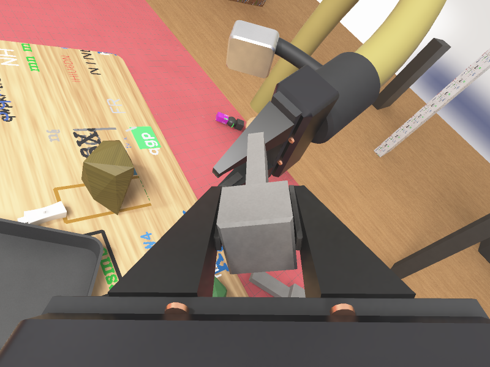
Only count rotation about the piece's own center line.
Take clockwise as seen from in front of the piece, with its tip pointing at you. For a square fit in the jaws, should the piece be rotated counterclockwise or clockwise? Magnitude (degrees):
Counterclockwise, 7°
